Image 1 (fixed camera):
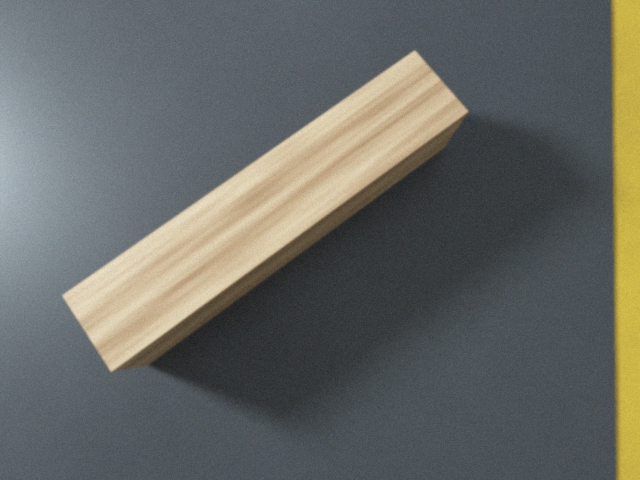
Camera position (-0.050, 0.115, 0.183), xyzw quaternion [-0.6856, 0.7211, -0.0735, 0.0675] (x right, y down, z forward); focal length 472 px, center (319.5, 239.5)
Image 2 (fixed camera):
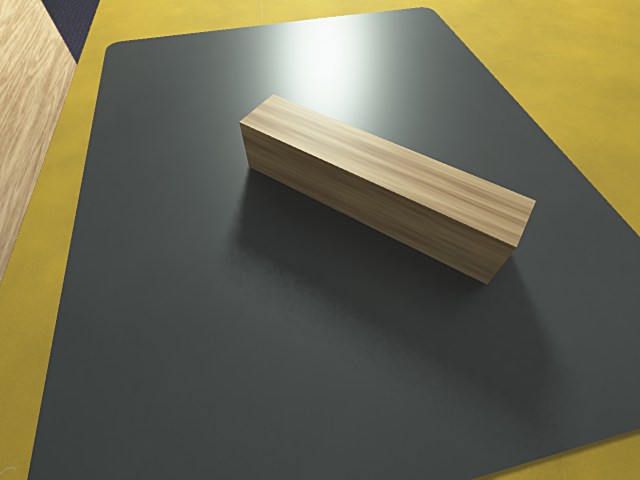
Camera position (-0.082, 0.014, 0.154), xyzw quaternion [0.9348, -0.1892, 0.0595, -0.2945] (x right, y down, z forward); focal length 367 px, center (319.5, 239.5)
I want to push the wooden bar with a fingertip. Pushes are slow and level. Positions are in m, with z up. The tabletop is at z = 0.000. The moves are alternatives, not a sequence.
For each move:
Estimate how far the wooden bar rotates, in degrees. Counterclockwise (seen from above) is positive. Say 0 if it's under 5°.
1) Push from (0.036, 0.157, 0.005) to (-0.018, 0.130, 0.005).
30
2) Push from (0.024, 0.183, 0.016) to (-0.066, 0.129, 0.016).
48
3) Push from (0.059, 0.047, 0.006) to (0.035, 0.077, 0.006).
0
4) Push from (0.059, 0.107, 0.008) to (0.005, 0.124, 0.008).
-20
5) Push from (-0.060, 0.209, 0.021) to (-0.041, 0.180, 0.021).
0
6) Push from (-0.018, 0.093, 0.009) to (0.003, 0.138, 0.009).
17
